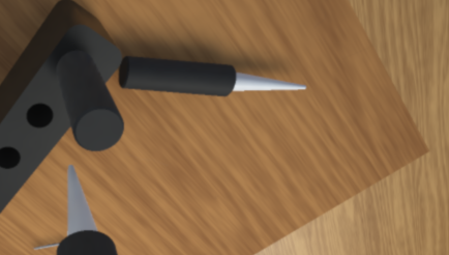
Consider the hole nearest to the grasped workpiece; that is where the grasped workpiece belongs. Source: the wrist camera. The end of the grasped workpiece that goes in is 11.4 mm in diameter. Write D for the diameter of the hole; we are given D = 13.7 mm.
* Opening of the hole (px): (39, 115)
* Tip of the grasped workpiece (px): (70, 167)
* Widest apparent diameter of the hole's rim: 27 px
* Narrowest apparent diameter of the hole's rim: 25 px
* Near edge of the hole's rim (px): (37, 103)
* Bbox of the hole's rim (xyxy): [26, 103, 53, 127]
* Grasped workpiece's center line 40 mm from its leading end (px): (82, 234)
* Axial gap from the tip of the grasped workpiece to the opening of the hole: 56 mm
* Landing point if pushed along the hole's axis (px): (56, 107)

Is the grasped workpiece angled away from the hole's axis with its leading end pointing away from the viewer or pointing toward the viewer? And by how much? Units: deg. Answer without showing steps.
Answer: Toward, 2 deg

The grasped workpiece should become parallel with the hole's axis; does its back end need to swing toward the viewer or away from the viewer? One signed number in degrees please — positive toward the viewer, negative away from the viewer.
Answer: 2

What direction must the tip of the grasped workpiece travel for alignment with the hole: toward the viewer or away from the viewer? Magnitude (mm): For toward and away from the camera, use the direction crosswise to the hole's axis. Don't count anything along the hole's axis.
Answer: Away, 2 mm
